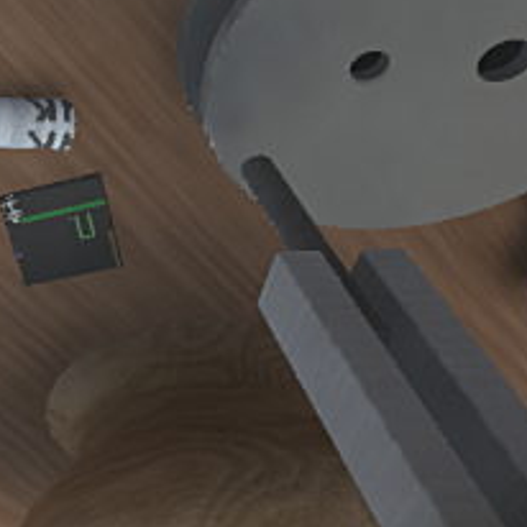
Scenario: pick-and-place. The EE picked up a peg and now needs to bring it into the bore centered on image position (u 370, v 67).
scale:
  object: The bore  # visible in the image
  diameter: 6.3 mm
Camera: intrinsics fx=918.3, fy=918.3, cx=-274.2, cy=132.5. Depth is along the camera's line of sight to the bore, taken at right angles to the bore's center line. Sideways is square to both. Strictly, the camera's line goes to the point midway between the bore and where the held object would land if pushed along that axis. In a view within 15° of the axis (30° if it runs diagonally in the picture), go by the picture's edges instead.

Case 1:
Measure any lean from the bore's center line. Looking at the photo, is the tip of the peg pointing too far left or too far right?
It's pointing too far left.
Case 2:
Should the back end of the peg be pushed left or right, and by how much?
Left, 2°
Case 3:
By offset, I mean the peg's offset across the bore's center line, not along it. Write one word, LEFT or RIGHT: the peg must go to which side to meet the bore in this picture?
RIGHT
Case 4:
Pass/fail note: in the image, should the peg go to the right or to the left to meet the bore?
To the right
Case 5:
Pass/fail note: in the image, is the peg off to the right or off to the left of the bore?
Off to the left
